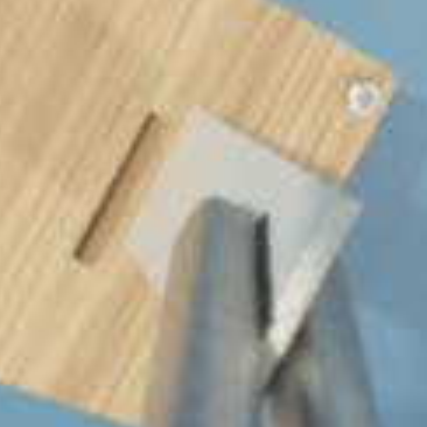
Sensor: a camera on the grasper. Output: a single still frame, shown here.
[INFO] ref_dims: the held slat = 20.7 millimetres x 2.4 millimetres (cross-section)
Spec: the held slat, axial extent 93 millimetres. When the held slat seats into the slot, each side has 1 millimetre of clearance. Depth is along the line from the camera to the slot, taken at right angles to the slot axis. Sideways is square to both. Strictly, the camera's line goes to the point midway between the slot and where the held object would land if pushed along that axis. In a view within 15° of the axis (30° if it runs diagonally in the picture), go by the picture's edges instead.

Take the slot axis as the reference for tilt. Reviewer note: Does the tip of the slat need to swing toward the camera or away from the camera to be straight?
The tip needs to swing 28° toward the camera.

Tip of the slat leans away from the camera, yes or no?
Yes

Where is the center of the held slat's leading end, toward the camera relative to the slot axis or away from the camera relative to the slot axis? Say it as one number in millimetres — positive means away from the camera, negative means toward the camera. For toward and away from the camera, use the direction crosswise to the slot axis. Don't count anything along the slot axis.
1.8

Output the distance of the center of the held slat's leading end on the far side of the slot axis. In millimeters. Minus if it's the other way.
1.8

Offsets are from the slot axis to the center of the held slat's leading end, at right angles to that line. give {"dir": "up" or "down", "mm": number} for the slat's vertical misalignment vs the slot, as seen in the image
{"dir": "up", "mm": 5.0}

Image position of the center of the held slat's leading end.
(165, 175)

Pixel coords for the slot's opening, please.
(121, 189)

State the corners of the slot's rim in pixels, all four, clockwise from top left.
(148, 110), (172, 122), (94, 267), (70, 257)

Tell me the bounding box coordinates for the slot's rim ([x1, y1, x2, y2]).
[70, 110, 172, 267]

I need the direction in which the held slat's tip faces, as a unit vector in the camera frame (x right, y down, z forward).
[-0.24, -0.14, 0.96]

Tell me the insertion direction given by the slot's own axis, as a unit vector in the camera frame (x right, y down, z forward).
[-0.60, -0.35, 0.72]

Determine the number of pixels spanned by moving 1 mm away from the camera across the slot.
5.9

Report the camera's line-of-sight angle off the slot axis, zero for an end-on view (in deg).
37°

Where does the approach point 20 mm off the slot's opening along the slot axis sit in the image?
(198, 242)

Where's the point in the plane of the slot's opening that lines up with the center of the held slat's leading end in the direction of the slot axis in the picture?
(151, 165)

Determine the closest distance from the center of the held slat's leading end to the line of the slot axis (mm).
5.3 mm

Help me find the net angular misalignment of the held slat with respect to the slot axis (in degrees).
28°
